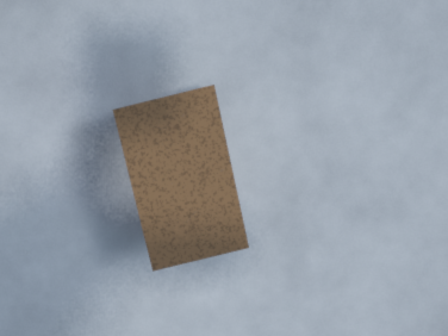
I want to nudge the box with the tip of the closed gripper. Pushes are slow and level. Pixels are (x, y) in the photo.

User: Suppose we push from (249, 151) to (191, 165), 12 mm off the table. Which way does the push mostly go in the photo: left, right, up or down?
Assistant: left

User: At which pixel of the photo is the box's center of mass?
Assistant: (175, 174)

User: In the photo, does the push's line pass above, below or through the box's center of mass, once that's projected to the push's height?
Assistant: Through it

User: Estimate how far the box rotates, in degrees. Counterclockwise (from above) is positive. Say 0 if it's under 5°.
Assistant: 0
